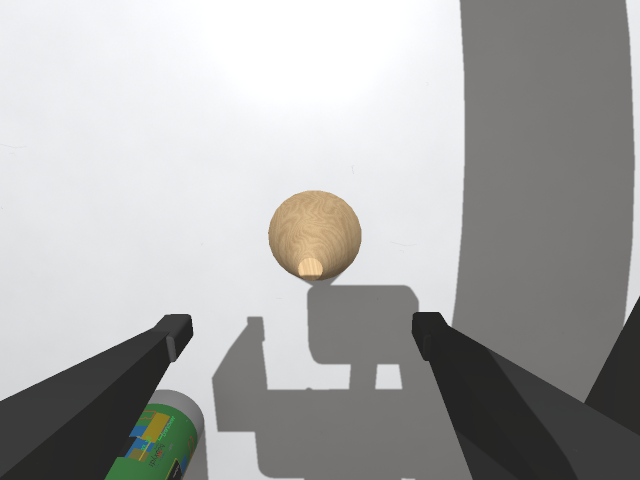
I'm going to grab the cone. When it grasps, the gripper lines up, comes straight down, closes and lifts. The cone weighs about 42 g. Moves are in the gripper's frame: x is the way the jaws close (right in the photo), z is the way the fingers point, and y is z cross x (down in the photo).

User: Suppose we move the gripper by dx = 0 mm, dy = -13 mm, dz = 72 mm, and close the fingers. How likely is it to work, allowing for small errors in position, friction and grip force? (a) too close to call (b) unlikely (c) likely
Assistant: a

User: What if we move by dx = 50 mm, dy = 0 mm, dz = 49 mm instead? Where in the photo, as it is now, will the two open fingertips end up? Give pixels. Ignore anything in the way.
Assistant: (333, 274) and (495, 273)

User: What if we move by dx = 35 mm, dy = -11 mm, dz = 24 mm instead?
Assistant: (297, 270) and (488, 268)

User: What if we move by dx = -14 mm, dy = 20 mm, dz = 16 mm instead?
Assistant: (177, 351) and (365, 350)

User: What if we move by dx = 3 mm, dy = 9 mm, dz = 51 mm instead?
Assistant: (236, 291) and (393, 289)
